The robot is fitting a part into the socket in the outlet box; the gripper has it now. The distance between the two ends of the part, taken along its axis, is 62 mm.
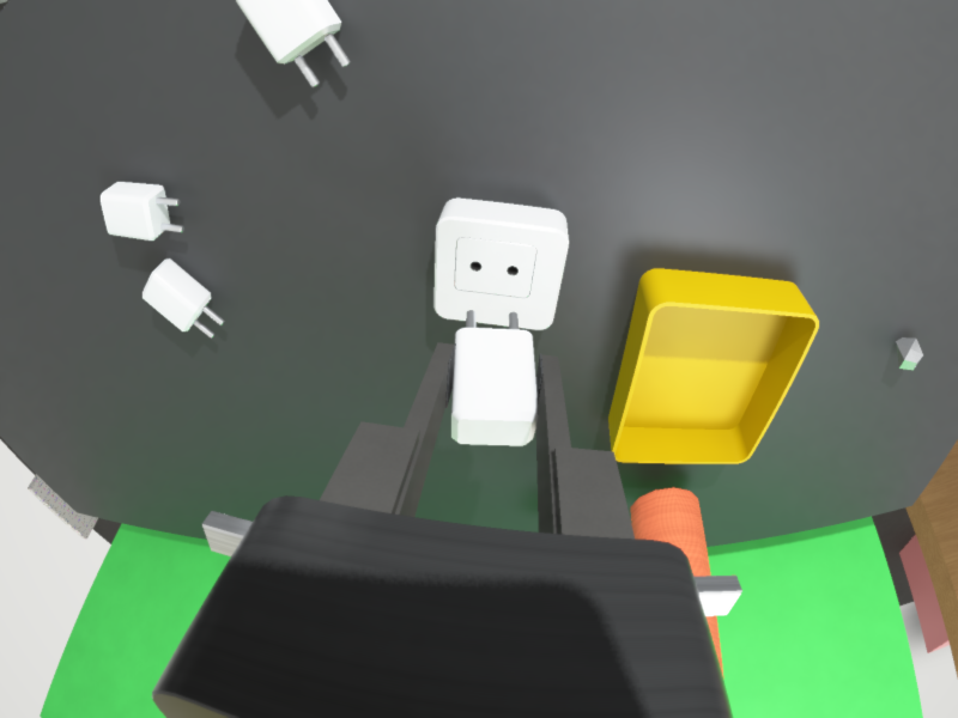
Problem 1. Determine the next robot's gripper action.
Tilt the part's back end 6 degrees to the left and 8 degrees toward the viewer, pivoting on its tip. Shift the part 2 mm to the left. Then slide it straight in.
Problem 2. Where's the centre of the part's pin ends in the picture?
(492, 313)
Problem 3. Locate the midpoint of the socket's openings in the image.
(494, 268)
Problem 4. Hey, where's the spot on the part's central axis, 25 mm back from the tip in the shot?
(492, 356)
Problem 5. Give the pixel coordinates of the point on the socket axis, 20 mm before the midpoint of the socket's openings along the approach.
(490, 290)
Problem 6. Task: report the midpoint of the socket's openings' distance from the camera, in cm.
25.4 cm
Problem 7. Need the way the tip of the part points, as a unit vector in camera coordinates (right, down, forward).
[0.01, -0.76, 0.65]
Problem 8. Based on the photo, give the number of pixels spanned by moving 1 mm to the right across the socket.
1.9
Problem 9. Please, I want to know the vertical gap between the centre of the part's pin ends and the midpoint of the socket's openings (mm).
38
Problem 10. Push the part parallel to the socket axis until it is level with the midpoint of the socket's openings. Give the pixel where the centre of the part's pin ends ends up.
(498, 269)
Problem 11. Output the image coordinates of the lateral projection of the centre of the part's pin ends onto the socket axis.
(487, 312)
